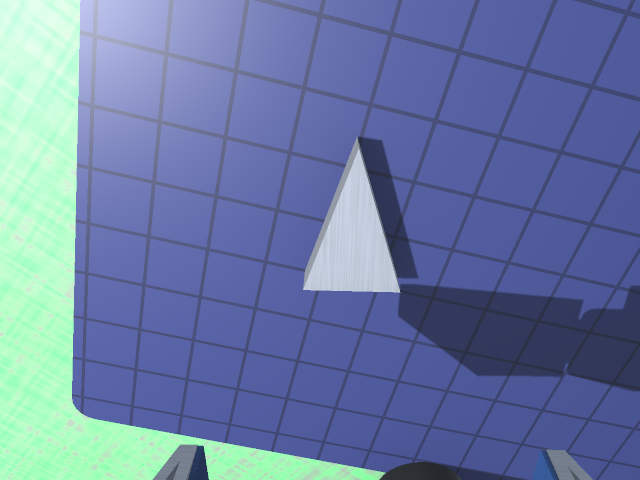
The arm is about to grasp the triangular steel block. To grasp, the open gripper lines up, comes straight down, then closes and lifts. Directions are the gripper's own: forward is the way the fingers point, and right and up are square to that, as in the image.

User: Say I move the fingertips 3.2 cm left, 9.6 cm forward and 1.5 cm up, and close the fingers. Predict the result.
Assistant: A finger hits the triangular steel block on the way in.

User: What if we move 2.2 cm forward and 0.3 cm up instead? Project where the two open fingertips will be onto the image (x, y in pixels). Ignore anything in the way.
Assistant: (222, 392) and (509, 396)

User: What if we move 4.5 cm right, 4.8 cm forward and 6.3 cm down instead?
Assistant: (365, 473) and (578, 477)

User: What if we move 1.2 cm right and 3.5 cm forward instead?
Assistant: (270, 370) and (534, 373)
